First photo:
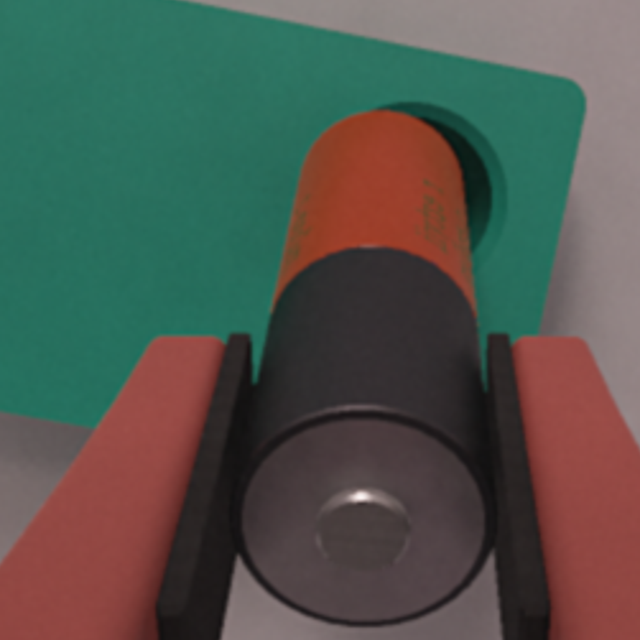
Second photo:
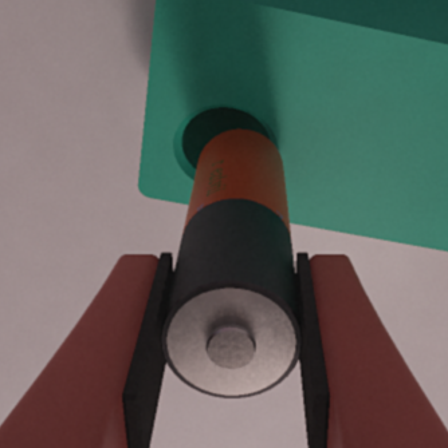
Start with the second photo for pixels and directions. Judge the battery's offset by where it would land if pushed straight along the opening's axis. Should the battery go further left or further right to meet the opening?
left

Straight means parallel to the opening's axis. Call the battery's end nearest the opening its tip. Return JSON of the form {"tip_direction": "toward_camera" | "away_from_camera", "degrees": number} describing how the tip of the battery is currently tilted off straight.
{"tip_direction": "away_from_camera", "degrees": 17}

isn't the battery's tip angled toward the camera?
no

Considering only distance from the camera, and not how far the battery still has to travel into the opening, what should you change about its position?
Move it closer to the camera

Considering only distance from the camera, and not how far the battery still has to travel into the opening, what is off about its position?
It is too far from the camera
